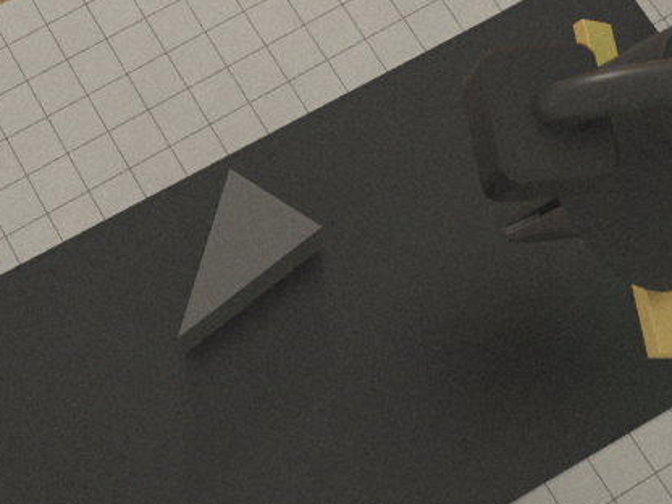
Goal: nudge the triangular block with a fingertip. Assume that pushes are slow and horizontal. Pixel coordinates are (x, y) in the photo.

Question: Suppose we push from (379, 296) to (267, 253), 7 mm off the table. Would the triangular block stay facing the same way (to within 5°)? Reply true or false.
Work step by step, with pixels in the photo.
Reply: In the photo, it goes mostly left.
The center of mass is at (245, 253). Projected to the push's height, it's at (246, 259).
The push's line passes above the center of mass.
Pushing left, above the center of mass, turns it counterclockwise.
Answer: false
